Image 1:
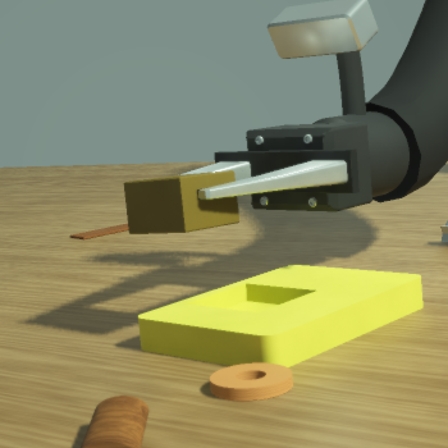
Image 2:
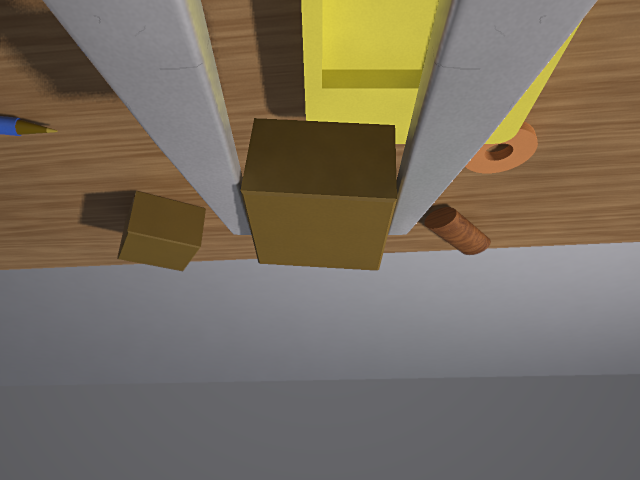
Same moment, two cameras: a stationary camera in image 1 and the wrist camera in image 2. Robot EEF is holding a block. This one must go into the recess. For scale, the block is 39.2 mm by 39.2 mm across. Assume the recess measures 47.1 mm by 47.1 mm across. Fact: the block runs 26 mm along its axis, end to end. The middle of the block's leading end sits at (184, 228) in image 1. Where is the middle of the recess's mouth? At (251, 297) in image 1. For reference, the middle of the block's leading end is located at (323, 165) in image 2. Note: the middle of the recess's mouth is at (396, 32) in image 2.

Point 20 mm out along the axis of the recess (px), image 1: (247, 257)
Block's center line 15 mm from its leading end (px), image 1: (181, 198)
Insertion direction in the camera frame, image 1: [0.10, 0.99, 0.11]
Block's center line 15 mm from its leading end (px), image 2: (320, 204)
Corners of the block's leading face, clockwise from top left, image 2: (257, 118), (392, 124), (377, 203), (269, 197)
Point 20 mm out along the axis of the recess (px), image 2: (402, 78)
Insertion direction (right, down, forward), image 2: [0.00, -0.89, 0.46]
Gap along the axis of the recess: 37 mm
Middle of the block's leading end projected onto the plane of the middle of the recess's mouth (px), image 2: (323, 79)
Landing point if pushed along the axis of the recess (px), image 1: (191, 301)
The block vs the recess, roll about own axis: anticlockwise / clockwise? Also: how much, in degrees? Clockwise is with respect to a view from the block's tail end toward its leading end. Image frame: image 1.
0 degrees
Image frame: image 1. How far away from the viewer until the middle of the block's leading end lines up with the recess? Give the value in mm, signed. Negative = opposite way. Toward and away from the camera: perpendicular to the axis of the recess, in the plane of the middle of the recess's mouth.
-2
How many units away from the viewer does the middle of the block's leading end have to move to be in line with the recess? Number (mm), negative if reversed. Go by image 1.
-2
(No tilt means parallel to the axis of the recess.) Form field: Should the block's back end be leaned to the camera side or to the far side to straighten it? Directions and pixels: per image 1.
The back end should be leaned 5° to the camera side.
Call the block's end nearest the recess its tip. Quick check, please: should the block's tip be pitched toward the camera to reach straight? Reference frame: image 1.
No
